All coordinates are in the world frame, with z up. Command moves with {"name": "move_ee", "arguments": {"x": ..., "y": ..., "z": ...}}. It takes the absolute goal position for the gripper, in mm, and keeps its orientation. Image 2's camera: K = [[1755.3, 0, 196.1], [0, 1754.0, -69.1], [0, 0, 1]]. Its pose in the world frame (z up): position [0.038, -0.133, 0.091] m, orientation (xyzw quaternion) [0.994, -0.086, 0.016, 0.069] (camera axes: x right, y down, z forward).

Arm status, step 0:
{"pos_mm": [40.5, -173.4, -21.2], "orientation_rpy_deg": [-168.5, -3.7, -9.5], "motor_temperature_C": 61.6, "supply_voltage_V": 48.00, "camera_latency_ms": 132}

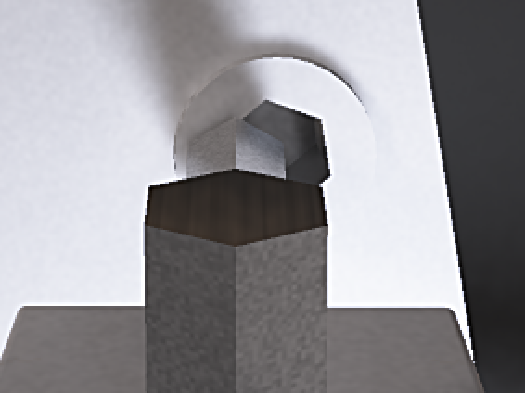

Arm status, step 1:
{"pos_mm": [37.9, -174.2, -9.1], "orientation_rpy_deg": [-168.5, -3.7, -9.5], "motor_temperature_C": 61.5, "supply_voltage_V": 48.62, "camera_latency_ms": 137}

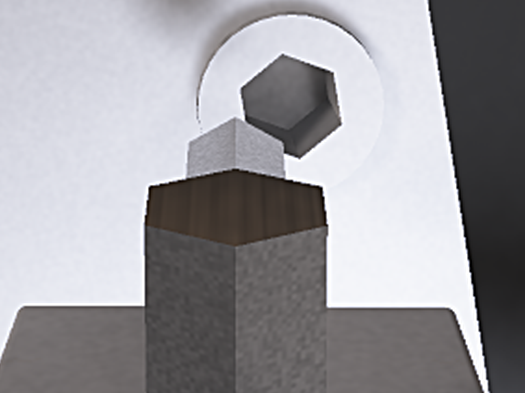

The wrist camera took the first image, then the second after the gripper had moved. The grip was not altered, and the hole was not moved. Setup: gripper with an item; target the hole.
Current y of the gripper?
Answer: -174.2 mm
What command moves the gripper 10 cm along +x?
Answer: {"name": "move_ee", "arguments": {"x": 137.9, "y": -174.2, "z": -9.1}}
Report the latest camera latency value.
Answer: 137 ms
